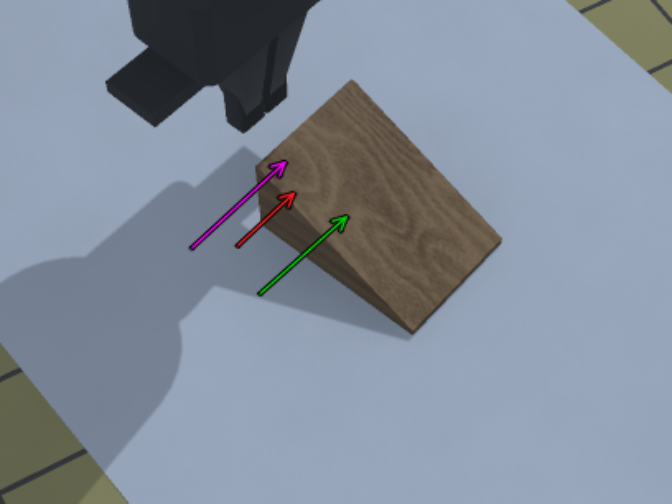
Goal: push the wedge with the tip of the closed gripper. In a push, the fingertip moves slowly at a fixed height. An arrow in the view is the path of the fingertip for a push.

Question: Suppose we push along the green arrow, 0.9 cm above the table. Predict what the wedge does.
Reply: It slides along with almost no turn.
